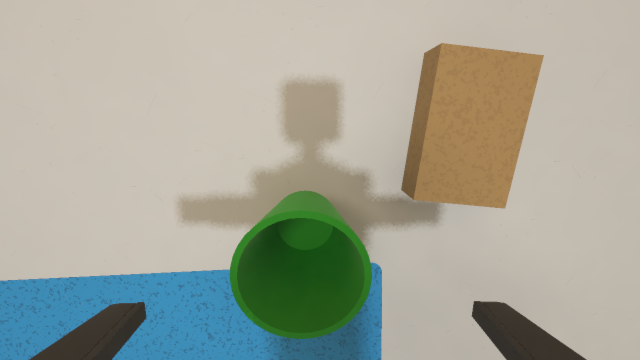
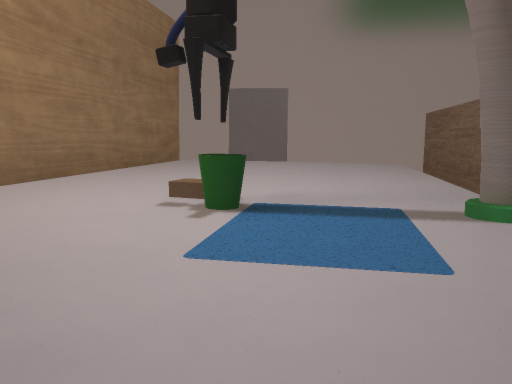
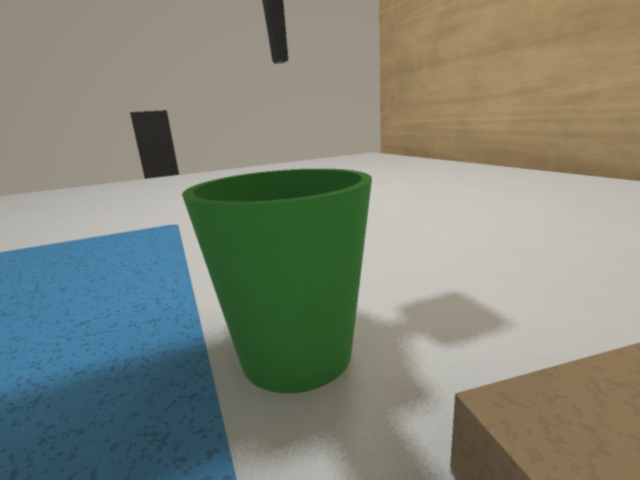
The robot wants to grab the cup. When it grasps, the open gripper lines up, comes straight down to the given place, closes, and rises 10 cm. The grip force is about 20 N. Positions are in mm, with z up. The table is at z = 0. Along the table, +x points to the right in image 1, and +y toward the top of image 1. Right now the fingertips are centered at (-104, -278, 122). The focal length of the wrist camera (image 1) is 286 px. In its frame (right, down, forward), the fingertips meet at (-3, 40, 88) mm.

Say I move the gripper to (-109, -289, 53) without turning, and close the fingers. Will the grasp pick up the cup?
Yes.
